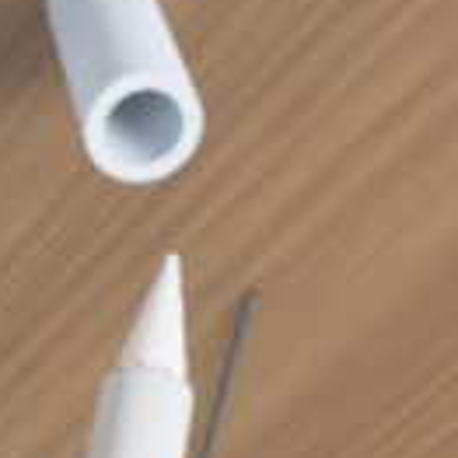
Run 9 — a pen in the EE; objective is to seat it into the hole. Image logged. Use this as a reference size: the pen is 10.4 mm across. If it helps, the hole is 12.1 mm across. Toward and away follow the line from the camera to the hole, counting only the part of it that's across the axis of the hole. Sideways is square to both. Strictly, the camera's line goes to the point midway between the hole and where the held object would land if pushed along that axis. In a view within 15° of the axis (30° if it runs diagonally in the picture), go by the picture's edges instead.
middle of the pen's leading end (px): (172, 258)
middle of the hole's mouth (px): (143, 127)
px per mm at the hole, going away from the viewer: 6.2
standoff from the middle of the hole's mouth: 42.0 mm
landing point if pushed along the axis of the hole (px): (120, 110)
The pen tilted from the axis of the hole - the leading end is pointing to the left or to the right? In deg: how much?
19° right
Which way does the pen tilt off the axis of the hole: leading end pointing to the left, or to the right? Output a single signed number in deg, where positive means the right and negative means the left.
19
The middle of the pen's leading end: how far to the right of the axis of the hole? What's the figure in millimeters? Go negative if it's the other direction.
-2.2
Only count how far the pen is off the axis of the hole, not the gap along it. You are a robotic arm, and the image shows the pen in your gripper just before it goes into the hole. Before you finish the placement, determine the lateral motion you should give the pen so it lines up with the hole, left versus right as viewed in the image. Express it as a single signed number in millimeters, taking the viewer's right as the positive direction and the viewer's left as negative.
+2.2 mm
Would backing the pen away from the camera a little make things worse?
No
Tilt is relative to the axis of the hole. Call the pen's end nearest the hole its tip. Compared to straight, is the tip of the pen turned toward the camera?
Yes
